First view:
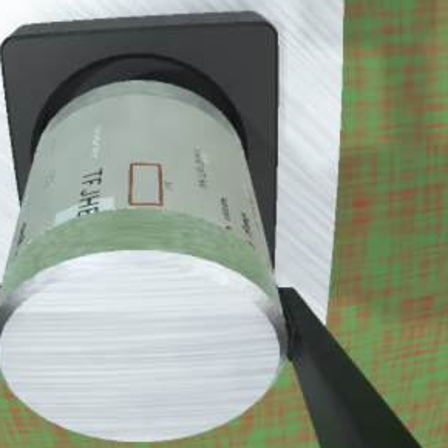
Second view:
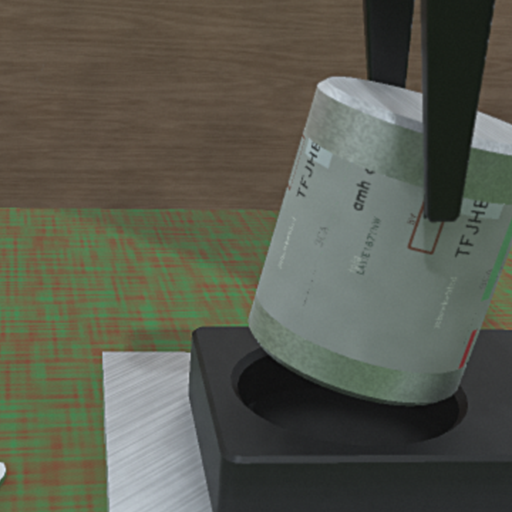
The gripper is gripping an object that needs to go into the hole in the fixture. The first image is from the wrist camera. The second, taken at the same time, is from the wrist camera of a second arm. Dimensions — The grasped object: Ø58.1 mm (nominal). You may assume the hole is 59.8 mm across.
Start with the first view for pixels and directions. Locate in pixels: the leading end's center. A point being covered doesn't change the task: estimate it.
[139, 172]

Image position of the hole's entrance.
[138, 161]

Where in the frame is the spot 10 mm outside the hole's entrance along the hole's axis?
[138, 174]

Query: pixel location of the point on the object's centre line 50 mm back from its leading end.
[139, 303]

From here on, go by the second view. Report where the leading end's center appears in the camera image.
[350, 354]

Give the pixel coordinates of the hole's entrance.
[348, 386]

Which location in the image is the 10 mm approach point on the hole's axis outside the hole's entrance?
[352, 352]

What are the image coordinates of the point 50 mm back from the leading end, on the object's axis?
[410, 178]

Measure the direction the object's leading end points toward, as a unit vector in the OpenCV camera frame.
[-0.26, 0.91, 0.32]

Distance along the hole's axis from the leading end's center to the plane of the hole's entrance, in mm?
9.3 mm

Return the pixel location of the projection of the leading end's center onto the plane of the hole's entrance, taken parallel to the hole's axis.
[347, 385]

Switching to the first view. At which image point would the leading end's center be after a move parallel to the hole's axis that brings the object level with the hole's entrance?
[140, 160]

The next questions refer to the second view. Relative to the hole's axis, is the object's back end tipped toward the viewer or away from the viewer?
away

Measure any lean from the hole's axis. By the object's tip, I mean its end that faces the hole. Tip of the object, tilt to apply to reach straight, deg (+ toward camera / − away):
-2.8°

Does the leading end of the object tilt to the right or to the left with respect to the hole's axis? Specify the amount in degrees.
left, 10.8°

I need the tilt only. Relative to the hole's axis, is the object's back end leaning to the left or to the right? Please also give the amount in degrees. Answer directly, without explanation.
right, 10.8°

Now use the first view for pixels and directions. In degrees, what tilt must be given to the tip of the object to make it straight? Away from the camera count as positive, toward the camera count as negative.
+11.1°

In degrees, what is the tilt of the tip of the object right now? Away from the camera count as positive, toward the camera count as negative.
-11.1°
